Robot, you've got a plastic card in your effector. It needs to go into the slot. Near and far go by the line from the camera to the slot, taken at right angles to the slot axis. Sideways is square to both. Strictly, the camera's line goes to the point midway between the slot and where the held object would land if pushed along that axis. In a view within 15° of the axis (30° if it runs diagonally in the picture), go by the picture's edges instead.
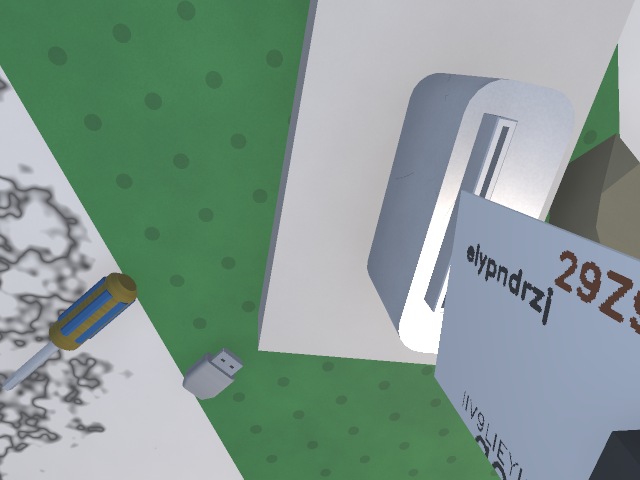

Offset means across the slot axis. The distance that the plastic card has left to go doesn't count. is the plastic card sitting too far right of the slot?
no
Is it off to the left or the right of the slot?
left
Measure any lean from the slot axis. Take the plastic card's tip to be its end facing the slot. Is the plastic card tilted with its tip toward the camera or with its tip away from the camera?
It's tilted 4° with its tip away from the camera.
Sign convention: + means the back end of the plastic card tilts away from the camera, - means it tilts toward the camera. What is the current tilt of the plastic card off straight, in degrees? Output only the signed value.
-4
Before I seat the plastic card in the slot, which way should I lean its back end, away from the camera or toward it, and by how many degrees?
Away from the camera, by 4 degrees.
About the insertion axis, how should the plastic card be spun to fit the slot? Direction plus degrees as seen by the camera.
CW 7°
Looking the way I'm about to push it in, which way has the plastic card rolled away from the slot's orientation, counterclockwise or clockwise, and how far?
Counterclockwise, 7°.
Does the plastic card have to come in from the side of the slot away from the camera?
Yes
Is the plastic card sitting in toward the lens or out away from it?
out
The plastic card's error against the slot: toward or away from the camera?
Away
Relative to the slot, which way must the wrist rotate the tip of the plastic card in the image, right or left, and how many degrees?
Right, 5 degrees
